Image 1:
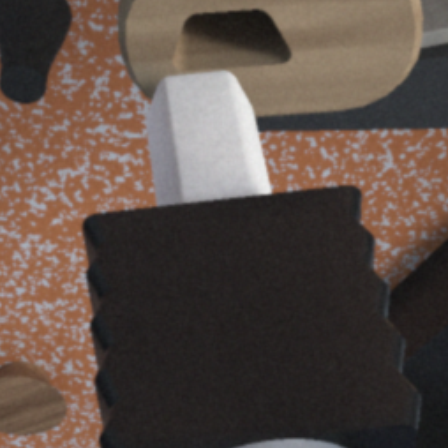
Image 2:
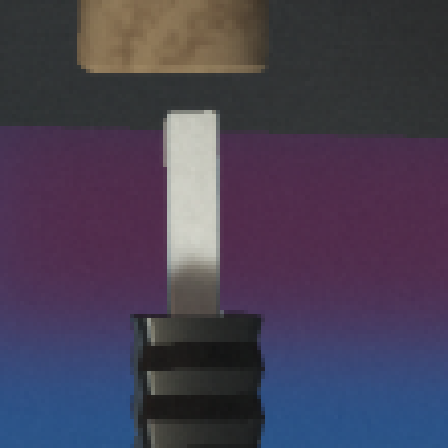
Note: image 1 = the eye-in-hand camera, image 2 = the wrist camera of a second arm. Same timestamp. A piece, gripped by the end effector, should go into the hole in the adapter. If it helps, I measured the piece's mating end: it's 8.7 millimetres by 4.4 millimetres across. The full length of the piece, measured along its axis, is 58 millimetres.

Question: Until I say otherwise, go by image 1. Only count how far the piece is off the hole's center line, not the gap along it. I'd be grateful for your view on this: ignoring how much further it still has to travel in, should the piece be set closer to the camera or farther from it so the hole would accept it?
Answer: closer
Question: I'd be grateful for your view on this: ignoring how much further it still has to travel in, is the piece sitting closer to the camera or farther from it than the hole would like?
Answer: farther
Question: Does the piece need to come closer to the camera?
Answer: Yes.
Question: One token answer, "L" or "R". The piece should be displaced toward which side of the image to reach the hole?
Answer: R
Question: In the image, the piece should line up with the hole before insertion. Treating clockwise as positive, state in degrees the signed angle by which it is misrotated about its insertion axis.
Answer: +3°
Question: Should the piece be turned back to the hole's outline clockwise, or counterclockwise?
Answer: counterclockwise
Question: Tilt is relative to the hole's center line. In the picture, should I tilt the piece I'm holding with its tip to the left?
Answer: No
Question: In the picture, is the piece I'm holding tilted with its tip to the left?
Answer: Yes
